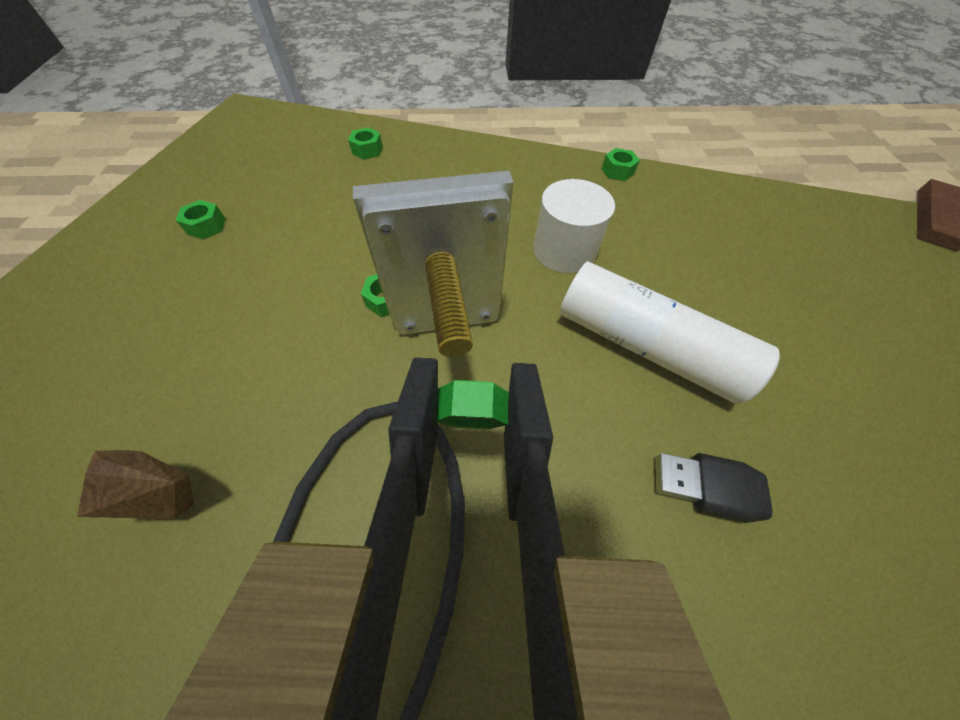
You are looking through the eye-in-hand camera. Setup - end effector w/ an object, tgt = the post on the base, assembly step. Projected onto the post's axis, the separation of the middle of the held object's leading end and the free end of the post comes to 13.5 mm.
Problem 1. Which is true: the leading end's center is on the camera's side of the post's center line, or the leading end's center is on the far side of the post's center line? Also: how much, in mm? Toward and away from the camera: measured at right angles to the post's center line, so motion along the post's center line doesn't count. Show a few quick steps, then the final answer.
Leading end at [473, 389], post at [455, 348]
Gap along the axis ≈ 13.5 mm
Pushed straight on, it lands at [464, 345]
Its miss has a component of 0.9 px towards the camera
Scale that way ≈ 1.93 px/mm
Offset = 0.9 / 1.93 = 0.5 mm
=> 0.5 mm to the camera's side

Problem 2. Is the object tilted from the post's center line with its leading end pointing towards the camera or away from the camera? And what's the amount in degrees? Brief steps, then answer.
If it were straight, the object would be seen about 65° from end-on
It's seen about 74° from end-on
Its back end leans 74 - 65 = 9° away from the camera, so its leading end points towards the camera
=> 9° towards

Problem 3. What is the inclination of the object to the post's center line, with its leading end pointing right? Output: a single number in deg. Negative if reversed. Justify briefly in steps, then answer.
Leading end at [473, 389]
10 mm back along its center line: [471, 429]
If it were straight, that would be at [480, 426]
The difference has a component of 9.7 px left
At about 4.11 px/mm, that's 9.7 / 4.11 = 2.4 mm
Its back end leans asin(2.4 / 10) = 14° that way, so its leading end points right
=> 14

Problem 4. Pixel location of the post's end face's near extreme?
[453, 338]

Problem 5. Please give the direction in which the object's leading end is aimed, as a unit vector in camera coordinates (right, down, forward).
[0.05, -0.93, 0.36]
